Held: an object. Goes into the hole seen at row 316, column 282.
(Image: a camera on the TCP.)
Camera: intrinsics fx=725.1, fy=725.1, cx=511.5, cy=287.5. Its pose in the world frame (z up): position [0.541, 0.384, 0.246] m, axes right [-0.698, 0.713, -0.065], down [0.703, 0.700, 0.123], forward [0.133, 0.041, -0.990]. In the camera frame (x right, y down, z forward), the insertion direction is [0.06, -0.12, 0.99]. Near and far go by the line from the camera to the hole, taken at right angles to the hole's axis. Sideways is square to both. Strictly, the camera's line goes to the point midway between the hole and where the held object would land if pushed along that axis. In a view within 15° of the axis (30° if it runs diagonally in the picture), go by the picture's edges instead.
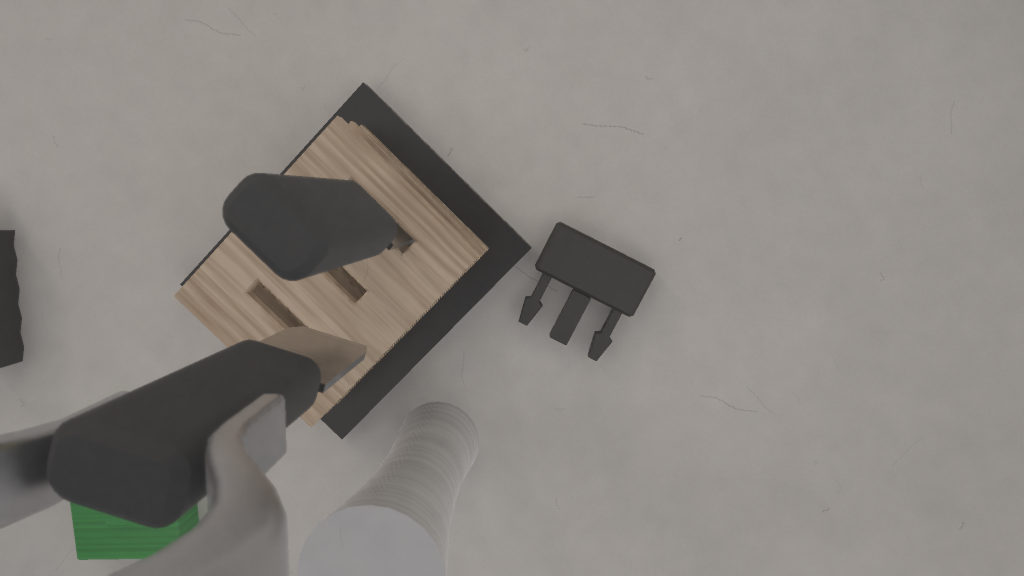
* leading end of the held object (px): (335, 337)
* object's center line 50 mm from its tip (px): (263, 382)
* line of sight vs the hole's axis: 23°
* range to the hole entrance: 22.9 cm
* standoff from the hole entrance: 11.4 mm
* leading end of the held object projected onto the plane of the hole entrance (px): (346, 330)

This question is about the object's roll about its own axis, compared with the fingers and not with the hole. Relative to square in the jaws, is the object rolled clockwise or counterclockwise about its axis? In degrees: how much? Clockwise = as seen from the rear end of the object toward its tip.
clockwise, 16°

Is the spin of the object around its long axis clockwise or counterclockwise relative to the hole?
counterclockwise

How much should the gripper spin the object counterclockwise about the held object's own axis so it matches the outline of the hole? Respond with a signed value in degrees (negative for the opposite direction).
-28

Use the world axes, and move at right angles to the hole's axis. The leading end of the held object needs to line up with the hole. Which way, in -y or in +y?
-y

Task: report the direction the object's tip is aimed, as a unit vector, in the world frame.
[0.00, 0.00, -1.00]

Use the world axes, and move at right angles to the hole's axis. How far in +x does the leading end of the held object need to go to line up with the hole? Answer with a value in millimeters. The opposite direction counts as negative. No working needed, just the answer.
+10.8

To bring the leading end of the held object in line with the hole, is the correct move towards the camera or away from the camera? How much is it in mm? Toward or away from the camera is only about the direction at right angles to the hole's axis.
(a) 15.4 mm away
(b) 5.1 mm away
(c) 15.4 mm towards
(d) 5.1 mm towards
a

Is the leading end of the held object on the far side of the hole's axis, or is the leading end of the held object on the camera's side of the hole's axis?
camera's side

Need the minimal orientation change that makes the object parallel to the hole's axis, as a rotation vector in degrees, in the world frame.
[0, 0, 0]

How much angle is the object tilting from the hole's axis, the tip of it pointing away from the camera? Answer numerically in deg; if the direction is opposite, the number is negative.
0
